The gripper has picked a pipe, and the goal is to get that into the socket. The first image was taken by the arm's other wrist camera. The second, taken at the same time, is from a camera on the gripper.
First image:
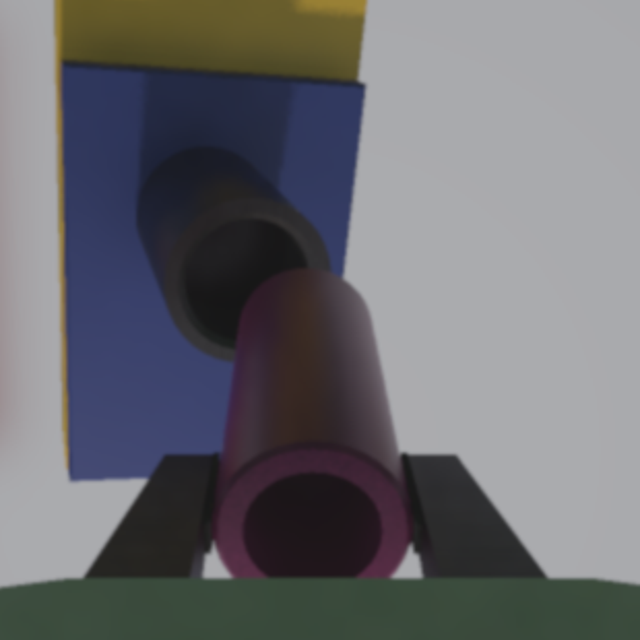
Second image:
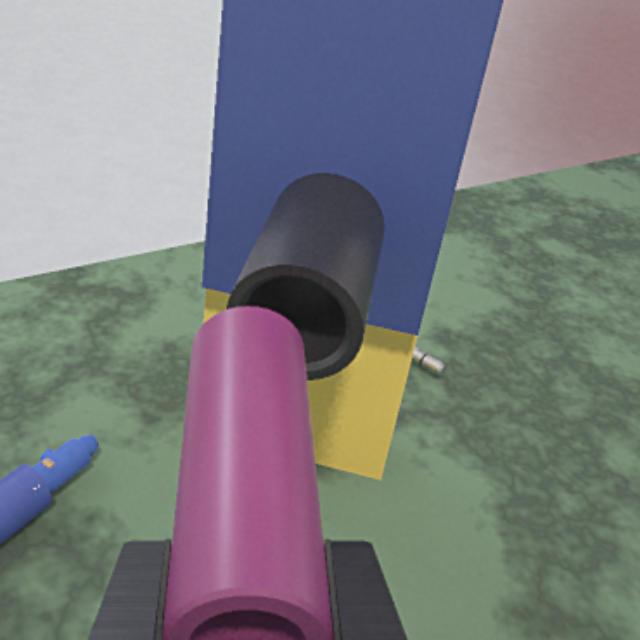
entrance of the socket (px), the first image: (249, 283)
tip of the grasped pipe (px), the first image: (306, 333)
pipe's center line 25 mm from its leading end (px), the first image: (307, 389)
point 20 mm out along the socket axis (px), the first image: (272, 318)
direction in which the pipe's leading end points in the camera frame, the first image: [0.00, -0.47, 0.88]
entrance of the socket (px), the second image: (293, 325)
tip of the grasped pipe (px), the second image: (247, 352)
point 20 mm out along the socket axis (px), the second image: (275, 377)
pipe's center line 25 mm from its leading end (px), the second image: (247, 434)
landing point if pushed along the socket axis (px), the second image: (266, 306)
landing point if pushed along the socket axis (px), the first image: (282, 301)
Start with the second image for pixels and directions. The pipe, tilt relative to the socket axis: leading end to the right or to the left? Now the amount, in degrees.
14° left
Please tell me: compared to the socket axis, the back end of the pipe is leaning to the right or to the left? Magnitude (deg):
14° right
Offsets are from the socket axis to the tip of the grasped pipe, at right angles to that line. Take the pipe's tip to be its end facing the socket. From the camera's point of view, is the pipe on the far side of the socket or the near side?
The near side
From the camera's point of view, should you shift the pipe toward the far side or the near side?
The far side
